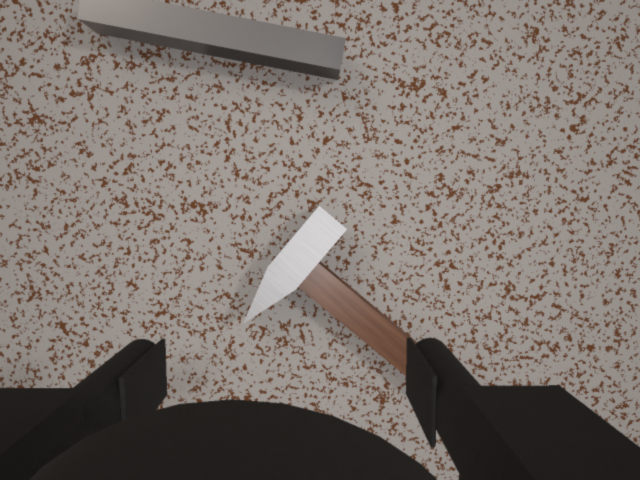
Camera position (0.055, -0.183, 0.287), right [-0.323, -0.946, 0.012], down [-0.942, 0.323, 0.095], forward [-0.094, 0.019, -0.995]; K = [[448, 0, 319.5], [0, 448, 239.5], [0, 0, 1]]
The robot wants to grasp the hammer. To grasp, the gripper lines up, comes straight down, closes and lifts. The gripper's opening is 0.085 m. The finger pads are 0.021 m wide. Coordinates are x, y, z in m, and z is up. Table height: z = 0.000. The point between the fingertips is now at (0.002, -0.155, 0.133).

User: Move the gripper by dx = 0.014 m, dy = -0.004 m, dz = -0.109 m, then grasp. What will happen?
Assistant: The fingers miss it, and close on air.
